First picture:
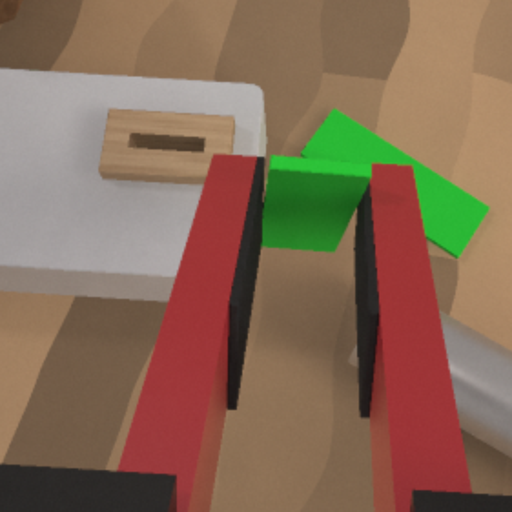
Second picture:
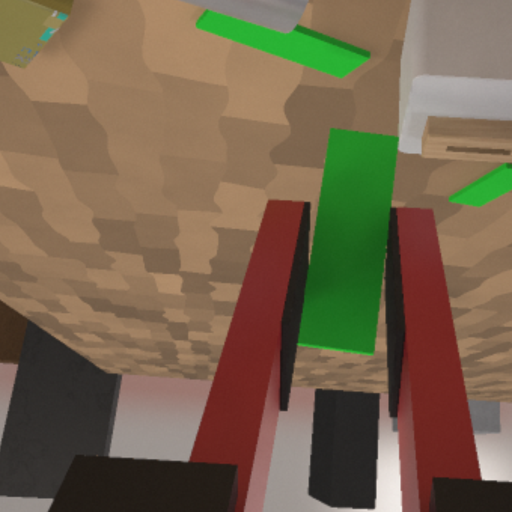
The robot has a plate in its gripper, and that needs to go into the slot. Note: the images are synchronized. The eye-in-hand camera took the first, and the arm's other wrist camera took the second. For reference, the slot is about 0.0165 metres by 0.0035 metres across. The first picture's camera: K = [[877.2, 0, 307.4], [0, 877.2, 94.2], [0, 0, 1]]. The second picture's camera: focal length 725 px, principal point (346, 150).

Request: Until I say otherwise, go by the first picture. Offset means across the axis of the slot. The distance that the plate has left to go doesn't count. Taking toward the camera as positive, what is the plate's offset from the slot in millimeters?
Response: 30 mm

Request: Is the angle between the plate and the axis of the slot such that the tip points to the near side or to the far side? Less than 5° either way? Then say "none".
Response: none

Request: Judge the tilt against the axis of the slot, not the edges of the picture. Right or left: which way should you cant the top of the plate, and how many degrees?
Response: Left, 4 degrees

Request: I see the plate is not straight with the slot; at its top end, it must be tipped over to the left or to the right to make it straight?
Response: It must be tipped to the left.

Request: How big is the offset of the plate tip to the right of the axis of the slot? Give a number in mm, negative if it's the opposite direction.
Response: 22

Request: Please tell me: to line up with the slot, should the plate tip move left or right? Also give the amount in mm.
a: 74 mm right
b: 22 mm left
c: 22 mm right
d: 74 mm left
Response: b
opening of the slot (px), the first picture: (166, 142)
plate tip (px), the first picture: (296, 244)
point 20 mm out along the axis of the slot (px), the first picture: (153, 105)
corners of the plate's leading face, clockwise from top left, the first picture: (258, 235), (335, 241), (334, 252), (257, 246)
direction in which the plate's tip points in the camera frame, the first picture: [-0.09, 0.41, 0.91]
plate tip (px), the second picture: (364, 133)
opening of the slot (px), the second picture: (479, 150)
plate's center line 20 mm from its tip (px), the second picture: (352, 219)
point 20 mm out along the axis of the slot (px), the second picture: (480, 226)
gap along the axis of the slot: 7 mm
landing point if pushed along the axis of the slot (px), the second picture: (366, 104)
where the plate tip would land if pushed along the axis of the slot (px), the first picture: (296, 253)

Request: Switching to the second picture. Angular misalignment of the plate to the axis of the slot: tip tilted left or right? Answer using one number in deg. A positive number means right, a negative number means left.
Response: 4

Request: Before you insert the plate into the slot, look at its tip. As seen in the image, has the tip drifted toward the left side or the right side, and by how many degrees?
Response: The right side, 4 degrees
